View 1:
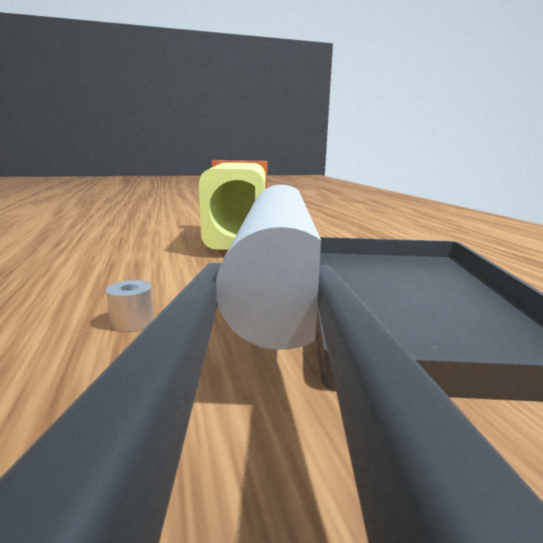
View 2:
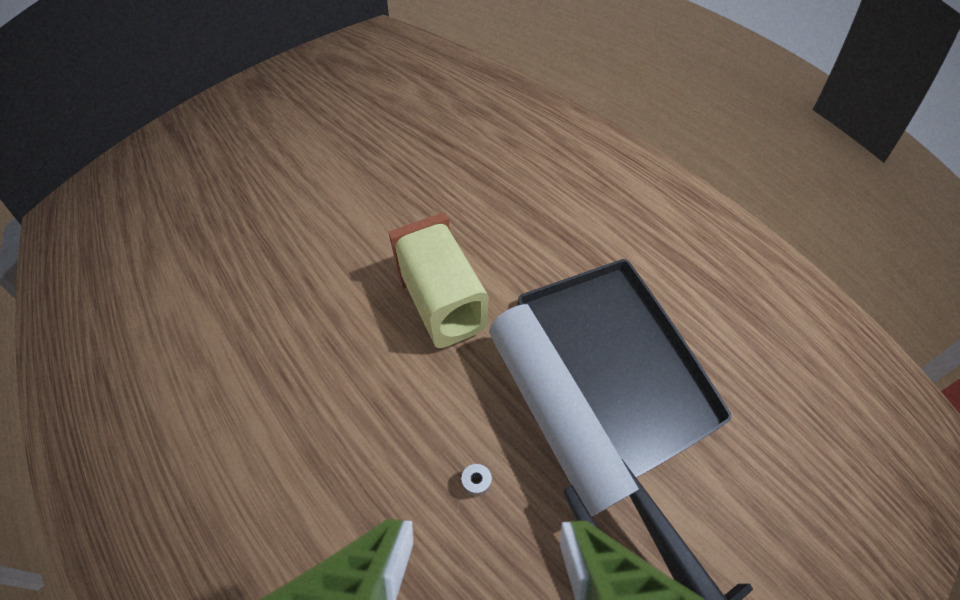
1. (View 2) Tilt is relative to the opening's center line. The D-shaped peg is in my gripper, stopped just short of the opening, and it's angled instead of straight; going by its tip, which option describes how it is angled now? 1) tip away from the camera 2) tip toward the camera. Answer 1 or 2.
1
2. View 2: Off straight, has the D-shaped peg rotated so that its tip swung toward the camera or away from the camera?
Away from the camera
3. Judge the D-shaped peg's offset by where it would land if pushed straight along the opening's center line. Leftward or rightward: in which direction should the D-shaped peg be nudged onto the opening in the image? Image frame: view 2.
Leftward
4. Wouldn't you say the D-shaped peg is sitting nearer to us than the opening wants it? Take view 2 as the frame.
No
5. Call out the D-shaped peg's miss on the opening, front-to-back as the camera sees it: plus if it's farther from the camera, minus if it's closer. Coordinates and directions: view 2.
+7.6 mm
